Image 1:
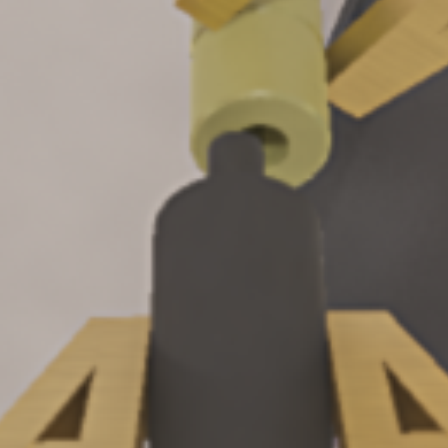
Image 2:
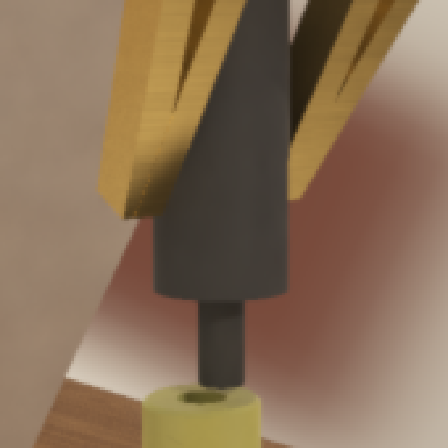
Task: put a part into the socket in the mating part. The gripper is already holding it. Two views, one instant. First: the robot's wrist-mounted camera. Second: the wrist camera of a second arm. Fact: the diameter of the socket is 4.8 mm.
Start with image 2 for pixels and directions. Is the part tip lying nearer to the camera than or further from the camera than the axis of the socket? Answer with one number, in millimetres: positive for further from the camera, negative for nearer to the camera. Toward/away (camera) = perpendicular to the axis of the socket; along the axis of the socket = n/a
+0.8
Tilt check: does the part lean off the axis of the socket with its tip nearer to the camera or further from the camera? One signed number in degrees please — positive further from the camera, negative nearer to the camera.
0
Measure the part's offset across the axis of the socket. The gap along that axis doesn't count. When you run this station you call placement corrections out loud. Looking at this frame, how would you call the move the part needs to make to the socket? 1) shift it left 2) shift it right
1
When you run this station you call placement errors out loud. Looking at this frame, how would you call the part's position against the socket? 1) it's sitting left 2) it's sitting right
2
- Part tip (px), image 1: [235, 150]
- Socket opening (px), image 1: [260, 146]
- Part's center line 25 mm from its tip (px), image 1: [239, 395]
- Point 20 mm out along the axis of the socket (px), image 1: [266, 335]
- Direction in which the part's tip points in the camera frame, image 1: [-0.03, -0.62, 0.78]
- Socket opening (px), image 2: [201, 397]
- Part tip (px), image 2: [221, 383]
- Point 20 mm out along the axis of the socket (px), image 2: [200, 187]
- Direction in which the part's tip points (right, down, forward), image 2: [-0.01, 0.98, 0.18]
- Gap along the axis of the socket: 1.1 mm
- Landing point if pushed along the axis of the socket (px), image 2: [221, 395]
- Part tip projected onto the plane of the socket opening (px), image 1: [235, 141]
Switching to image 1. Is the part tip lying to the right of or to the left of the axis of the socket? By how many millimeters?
Left, 2.0 mm
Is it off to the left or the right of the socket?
left
